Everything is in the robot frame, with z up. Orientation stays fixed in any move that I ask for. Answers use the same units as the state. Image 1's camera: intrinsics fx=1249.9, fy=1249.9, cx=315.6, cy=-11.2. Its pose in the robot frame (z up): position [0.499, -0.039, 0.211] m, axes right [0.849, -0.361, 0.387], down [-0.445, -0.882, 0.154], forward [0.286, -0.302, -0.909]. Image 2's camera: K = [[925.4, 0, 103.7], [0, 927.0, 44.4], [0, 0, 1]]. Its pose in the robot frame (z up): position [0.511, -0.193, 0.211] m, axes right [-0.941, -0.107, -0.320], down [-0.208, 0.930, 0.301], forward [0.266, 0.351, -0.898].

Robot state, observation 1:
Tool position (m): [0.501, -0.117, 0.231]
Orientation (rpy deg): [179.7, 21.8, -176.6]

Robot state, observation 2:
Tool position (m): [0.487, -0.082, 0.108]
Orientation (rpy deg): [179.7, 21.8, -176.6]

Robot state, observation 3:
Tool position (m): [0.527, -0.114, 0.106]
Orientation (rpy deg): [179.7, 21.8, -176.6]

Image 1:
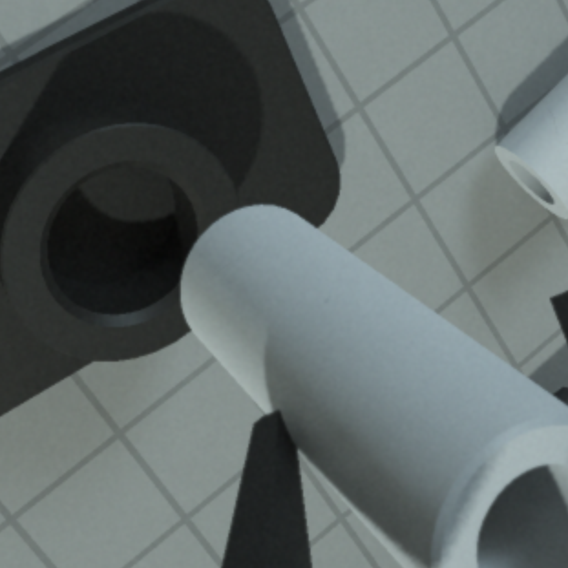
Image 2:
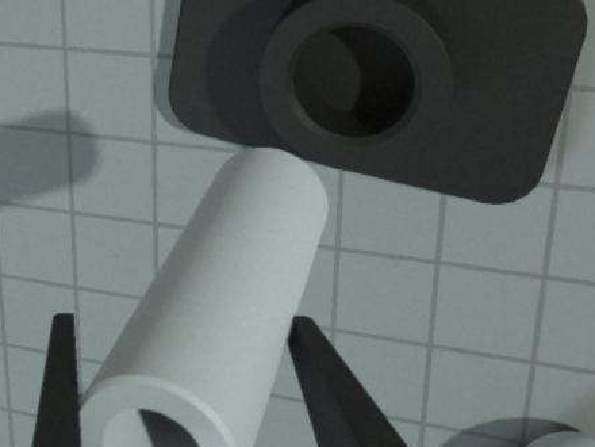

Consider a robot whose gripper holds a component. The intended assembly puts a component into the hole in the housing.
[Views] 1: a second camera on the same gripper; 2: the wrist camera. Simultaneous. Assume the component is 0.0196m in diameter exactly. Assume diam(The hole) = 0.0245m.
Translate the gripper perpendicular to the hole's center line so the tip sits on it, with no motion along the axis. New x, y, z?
[0.518, -0.121, 0.106]
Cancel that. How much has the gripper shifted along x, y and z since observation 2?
[0.040, -0.032, -0.002]
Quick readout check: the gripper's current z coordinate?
0.106
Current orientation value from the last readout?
[179.7, 21.8, -176.6]
